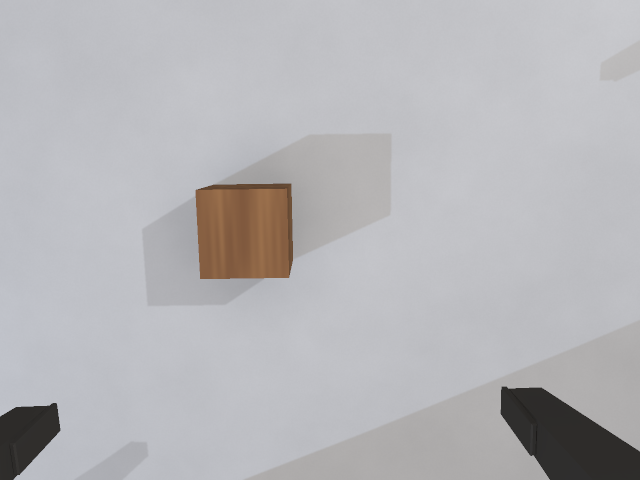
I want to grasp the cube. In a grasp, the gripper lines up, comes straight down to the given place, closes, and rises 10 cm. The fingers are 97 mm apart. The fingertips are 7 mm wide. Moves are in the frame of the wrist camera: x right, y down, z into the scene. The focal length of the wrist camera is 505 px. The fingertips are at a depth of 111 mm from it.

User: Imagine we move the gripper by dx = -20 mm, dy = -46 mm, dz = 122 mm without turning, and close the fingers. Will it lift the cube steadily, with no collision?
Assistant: Yes.
